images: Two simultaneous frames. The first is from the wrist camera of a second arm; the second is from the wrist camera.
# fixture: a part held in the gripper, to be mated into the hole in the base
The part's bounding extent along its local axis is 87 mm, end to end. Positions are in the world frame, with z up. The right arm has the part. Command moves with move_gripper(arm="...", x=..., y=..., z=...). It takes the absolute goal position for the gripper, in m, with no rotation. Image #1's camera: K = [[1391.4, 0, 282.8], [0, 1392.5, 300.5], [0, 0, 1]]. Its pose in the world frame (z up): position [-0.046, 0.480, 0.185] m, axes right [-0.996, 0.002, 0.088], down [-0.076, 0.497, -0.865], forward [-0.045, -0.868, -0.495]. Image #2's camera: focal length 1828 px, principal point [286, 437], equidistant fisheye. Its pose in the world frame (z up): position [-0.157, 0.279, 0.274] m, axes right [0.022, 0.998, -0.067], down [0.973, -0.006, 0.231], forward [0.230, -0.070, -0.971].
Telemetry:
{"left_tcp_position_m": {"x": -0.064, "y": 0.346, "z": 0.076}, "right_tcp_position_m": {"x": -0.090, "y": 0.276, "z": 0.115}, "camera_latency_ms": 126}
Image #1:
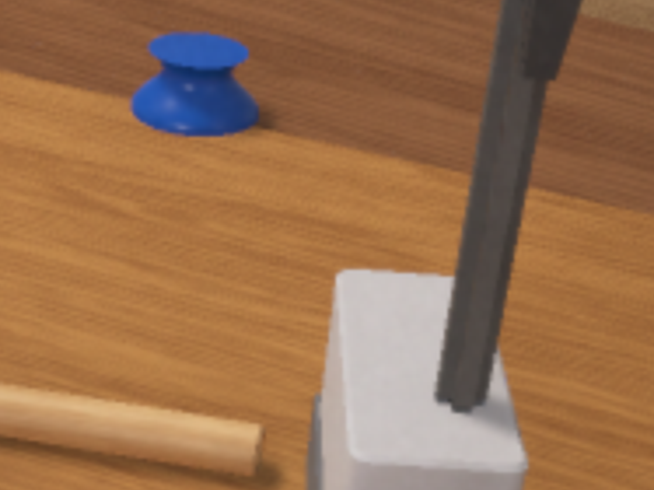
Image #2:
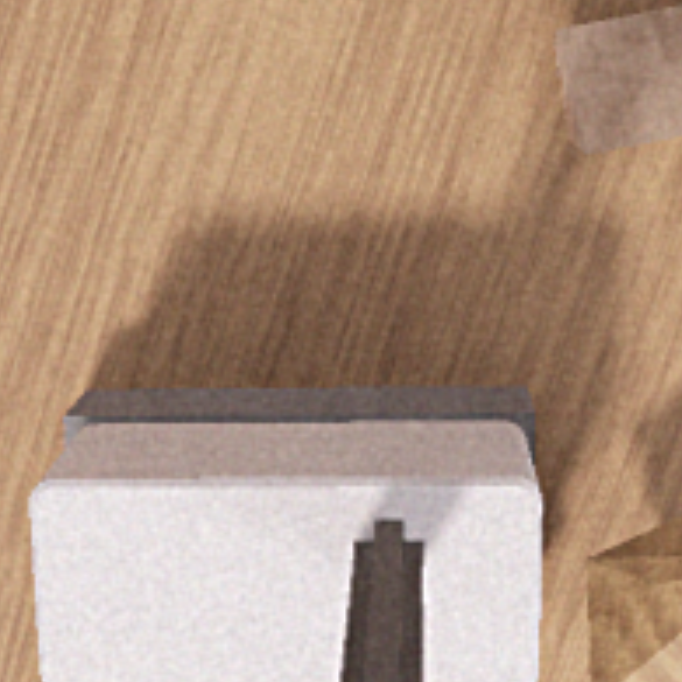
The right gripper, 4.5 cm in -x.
move_gripper(arm="right", x=-0.135, y=0.276, z=0.115)
